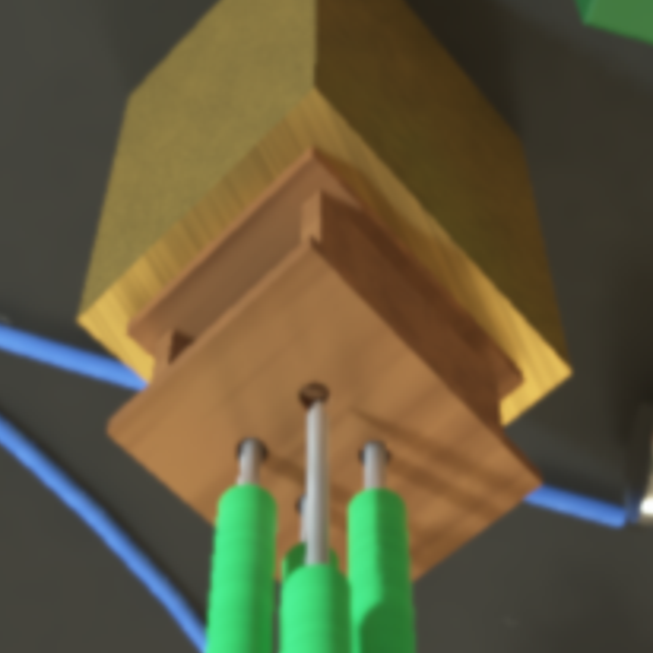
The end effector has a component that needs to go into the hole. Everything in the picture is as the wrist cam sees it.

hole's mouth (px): (315, 397)
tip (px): (318, 401)
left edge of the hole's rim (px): (299, 397)
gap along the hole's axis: 0.2 cm
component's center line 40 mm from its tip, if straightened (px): (316, 617)
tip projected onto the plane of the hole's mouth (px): (318, 393)

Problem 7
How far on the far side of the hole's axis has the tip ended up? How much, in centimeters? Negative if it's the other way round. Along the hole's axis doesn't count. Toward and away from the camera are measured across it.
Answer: -0.1

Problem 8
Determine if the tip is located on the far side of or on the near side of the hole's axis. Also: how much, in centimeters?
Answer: near side, 0.1 cm

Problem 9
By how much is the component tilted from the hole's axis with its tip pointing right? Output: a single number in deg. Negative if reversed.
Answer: 0

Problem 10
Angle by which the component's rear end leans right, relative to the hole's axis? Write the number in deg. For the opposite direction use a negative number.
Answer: 0
